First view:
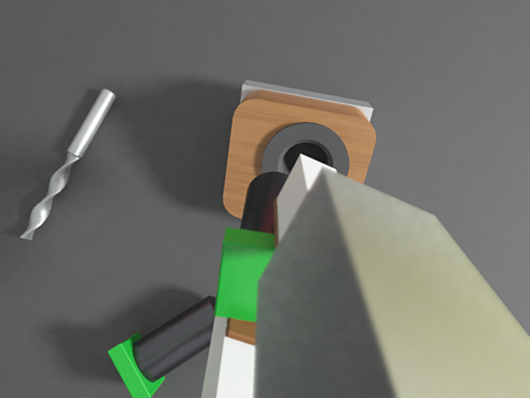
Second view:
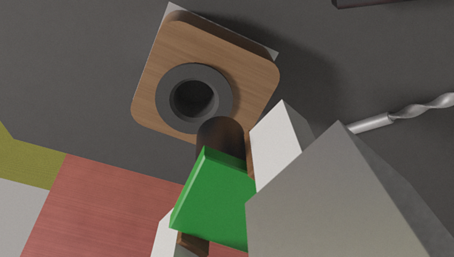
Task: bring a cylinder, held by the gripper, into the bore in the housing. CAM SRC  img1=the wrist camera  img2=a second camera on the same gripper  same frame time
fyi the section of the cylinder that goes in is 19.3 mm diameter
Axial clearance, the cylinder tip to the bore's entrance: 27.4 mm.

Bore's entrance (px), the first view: [305, 166]
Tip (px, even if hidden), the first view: [274, 193]
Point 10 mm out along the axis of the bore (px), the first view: [305, 175]
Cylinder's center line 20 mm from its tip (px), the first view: [272, 226]
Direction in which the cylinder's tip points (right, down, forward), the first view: [0.04, -0.52, 0.85]
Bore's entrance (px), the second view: [194, 101]
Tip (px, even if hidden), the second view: [220, 136]
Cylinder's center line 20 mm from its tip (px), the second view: [223, 160]
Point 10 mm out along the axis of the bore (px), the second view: [193, 111]
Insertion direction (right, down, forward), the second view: [-0.06, -0.50, 0.86]
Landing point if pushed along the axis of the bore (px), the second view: [217, 106]
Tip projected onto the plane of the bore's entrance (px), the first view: [278, 166]
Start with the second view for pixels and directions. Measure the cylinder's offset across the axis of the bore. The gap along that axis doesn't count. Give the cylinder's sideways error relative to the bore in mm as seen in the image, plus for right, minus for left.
+11 mm
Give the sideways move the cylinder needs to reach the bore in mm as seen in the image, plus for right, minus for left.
-11 mm
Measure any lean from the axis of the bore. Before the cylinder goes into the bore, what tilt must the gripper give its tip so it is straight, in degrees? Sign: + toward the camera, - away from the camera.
+6.4°
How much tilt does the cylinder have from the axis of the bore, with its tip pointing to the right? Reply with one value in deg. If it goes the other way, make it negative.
0.1
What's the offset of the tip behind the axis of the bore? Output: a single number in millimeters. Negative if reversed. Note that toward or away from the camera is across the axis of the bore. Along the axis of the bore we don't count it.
3
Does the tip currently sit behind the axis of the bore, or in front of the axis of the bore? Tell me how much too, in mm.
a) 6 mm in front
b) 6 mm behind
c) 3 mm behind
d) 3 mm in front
c
